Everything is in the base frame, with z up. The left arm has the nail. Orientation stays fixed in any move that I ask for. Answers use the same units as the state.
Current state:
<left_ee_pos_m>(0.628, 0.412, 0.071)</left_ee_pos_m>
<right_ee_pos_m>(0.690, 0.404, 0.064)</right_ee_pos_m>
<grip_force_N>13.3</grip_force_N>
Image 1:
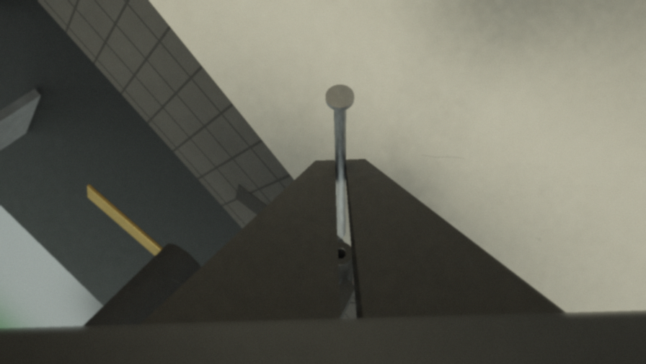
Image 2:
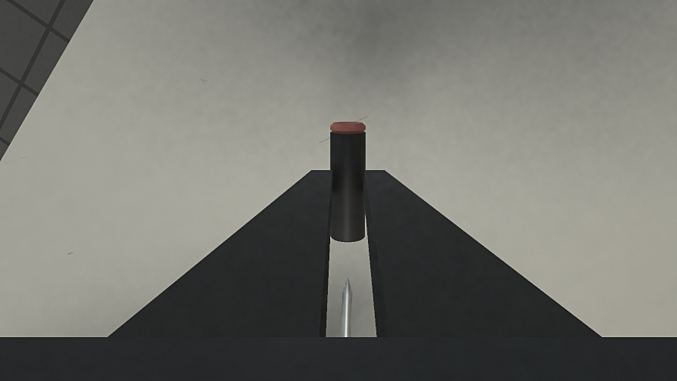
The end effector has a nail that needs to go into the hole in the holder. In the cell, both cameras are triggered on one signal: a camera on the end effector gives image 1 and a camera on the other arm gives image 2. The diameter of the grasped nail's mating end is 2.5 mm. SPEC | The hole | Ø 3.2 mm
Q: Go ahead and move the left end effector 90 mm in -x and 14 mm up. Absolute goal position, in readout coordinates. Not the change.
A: (0.538, 0.412, 0.085)
